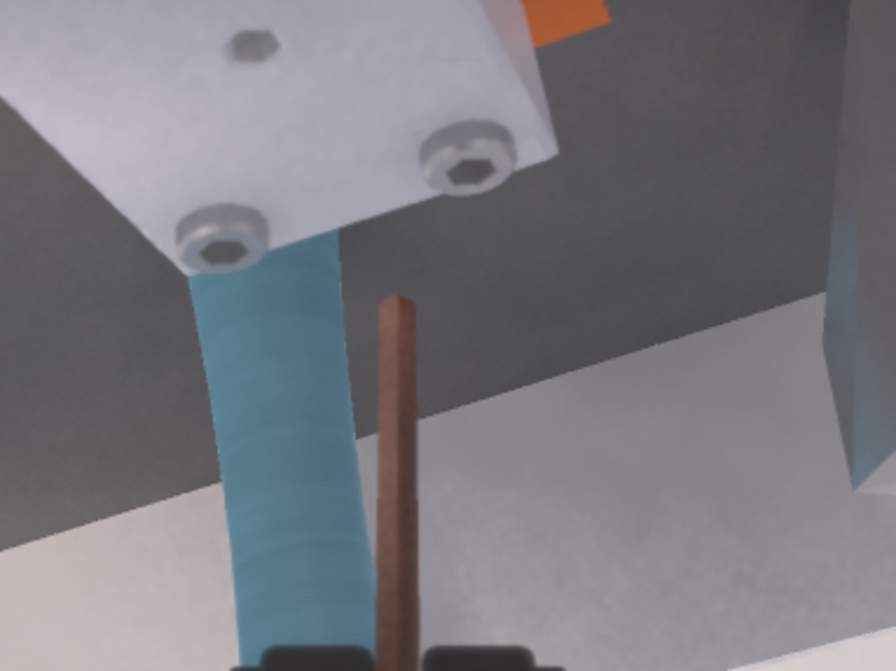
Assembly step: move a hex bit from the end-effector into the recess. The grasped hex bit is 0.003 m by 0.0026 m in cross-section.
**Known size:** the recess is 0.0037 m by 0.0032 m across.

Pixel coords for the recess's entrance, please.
[253, 50]
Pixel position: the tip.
[397, 307]
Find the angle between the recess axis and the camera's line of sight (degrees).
52 deg
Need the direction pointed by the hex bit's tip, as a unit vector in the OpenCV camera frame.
[0.00, -0.64, 0.77]
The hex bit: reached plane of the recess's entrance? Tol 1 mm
No
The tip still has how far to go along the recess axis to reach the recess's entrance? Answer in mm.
6.7 mm
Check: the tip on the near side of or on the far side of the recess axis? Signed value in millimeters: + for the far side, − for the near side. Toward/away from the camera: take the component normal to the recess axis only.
23.9
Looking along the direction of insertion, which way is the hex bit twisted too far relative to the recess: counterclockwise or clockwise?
clockwise
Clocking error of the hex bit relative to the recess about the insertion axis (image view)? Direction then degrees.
CW 21 deg
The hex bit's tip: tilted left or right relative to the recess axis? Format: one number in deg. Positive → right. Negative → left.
7
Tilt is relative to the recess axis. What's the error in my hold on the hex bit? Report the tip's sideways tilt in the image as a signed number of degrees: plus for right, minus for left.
7°
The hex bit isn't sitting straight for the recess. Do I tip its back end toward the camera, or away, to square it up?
Away
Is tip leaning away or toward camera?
away
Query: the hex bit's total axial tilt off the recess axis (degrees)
21 deg
